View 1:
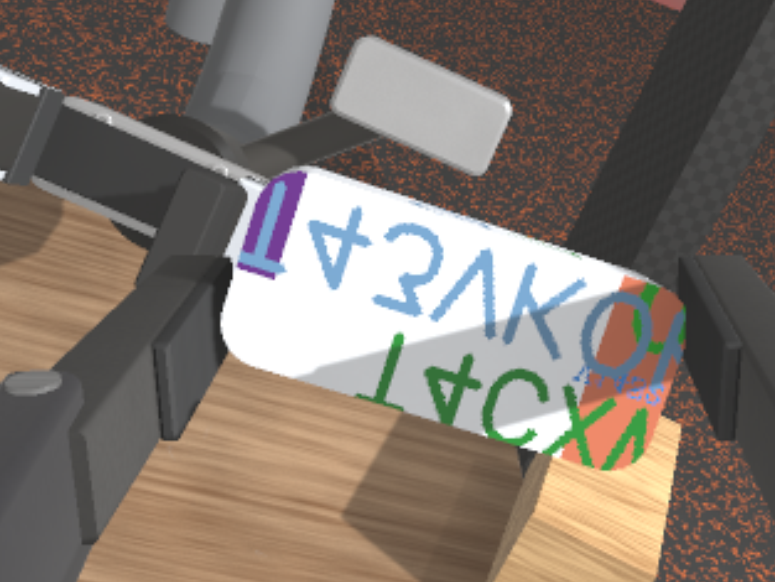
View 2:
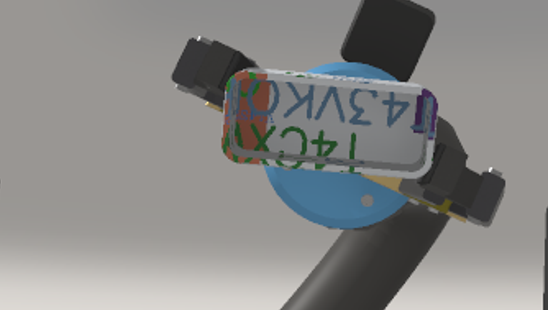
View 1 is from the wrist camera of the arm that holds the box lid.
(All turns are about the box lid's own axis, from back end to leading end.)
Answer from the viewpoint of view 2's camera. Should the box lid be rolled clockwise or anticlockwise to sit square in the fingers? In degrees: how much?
19° clockwise

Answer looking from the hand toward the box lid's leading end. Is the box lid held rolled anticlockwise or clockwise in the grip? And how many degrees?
19° clockwise

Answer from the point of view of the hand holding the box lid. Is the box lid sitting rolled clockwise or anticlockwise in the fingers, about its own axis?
clockwise

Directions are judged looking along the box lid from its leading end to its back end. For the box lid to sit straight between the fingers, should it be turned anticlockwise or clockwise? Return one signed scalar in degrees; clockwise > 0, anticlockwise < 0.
19
